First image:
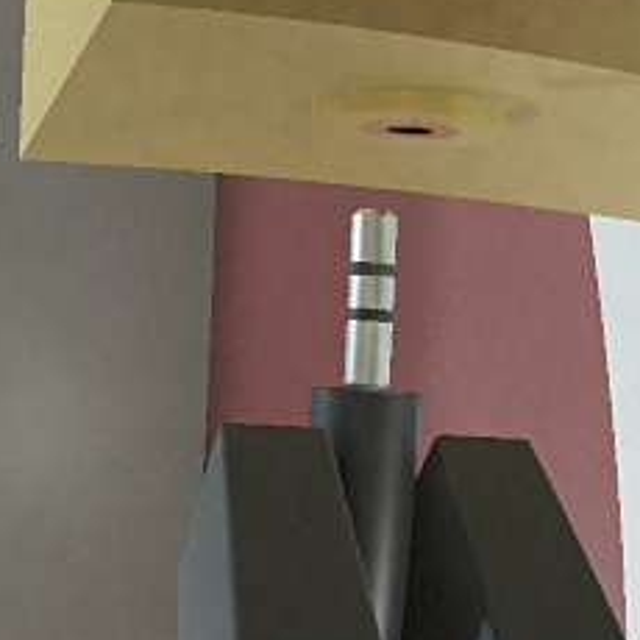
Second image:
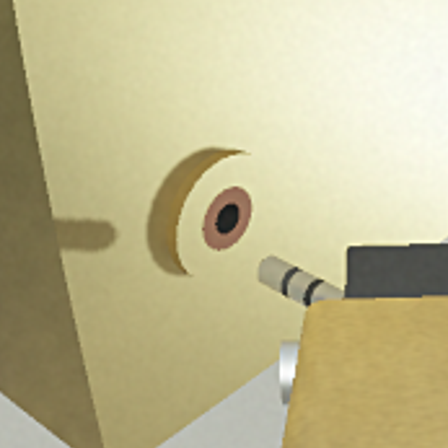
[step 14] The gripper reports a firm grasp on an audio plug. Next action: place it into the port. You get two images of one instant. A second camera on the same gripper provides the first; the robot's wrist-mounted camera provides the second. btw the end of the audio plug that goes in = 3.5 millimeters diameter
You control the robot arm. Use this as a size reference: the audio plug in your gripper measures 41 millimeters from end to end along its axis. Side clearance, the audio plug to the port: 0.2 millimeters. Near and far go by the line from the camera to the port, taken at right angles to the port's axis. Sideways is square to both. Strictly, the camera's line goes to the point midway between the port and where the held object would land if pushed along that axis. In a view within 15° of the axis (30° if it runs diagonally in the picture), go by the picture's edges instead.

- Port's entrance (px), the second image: (227, 218)
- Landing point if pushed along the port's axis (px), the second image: (222, 246)
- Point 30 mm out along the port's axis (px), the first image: (390, 505)
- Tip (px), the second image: (264, 268)
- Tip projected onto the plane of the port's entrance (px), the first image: (376, 123)
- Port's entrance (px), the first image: (409, 130)
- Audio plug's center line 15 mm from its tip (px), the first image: (365, 403)
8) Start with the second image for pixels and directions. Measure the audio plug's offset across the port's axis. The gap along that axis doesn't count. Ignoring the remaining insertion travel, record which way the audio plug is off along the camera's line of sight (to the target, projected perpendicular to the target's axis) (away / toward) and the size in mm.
Away, 1.5 mm
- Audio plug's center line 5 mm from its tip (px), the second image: (296, 284)
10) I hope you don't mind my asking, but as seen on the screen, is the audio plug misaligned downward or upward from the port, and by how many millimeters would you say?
Downward, 3.1 mm
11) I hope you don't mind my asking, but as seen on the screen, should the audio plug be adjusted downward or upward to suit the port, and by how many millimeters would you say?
Upward, 3.1 mm
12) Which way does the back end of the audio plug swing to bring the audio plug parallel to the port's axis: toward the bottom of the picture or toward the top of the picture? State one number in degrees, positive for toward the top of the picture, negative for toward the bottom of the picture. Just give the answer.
0
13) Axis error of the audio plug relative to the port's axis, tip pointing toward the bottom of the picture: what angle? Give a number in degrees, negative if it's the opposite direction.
0
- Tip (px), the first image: (374, 210)
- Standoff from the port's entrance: 6.9 mm
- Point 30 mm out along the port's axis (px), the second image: (432, 318)
